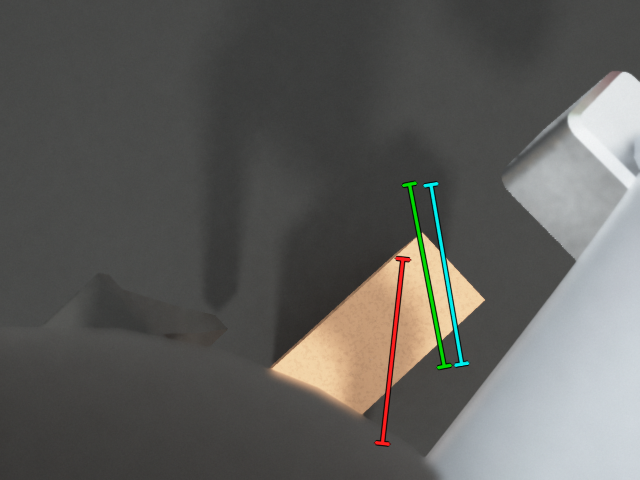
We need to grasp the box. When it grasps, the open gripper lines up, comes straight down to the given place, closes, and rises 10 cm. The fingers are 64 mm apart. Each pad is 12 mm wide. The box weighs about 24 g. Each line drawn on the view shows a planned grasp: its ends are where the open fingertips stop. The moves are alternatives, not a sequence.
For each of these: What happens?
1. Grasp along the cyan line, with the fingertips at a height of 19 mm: It slips out as the fingers close.
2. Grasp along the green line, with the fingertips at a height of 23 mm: It slips out as the fingers close.
